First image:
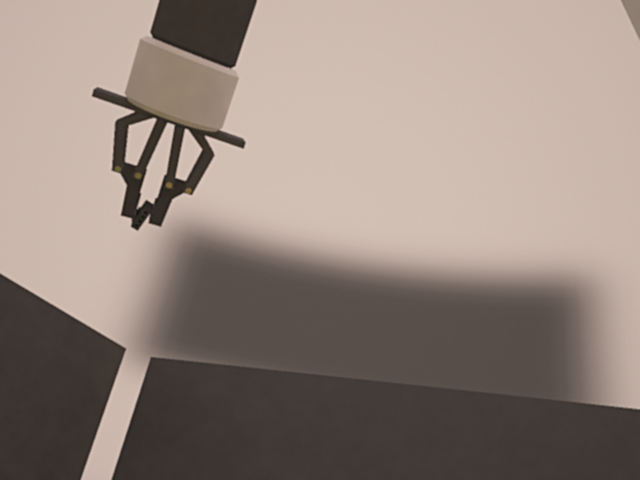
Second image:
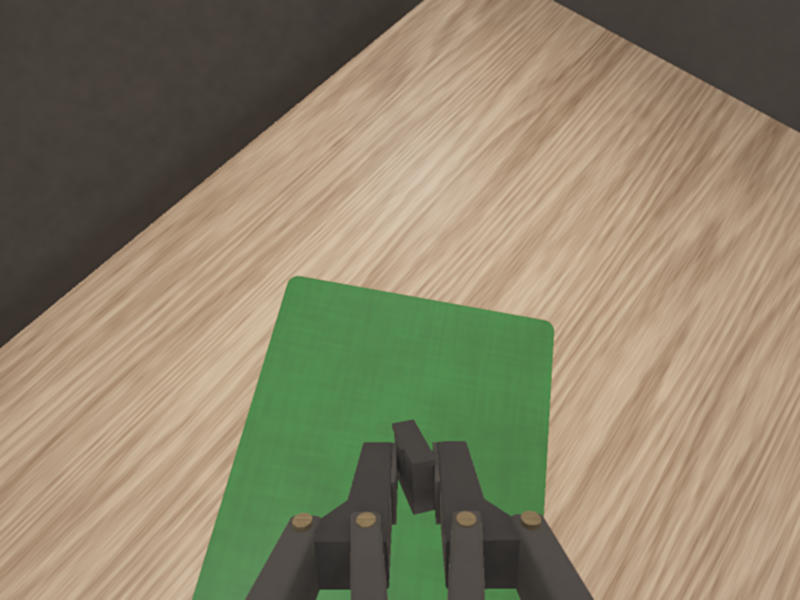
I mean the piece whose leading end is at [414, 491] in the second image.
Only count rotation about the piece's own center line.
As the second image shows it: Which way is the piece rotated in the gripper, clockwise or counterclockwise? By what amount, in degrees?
17° counterclockwise
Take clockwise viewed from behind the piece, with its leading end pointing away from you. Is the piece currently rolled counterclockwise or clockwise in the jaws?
Counterclockwise
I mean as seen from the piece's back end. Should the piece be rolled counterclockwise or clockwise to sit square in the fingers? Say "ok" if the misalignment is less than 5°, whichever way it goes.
Clockwise
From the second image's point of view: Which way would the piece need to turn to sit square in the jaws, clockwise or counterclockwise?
Clockwise
